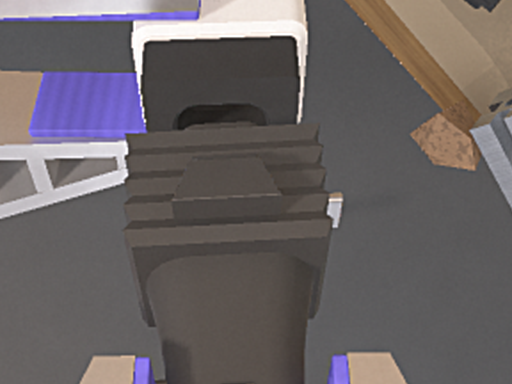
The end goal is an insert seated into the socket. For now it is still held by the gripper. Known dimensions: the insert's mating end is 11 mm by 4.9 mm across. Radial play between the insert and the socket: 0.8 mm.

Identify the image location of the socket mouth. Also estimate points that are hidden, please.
[221, 126]
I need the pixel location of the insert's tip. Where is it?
[221, 137]
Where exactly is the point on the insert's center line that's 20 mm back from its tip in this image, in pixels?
[228, 264]
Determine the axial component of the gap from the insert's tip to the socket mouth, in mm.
8.7 mm
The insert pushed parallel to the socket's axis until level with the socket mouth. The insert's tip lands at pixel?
[221, 92]
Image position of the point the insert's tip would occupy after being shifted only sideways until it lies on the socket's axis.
[221, 171]
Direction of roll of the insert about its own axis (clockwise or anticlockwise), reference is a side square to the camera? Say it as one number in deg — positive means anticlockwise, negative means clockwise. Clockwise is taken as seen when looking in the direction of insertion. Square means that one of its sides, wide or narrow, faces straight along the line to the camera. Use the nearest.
-1
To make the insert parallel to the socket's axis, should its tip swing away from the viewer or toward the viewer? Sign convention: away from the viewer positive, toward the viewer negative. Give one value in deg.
2
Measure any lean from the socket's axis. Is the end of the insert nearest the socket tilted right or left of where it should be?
left
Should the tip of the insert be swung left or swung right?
It should be swung right.
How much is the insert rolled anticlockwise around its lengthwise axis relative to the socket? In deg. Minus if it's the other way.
0
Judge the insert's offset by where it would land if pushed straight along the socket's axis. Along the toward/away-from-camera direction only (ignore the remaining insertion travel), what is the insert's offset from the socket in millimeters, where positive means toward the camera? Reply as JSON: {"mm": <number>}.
{"mm": 5.5}
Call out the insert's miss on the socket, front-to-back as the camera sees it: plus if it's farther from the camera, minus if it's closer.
-5.5 mm
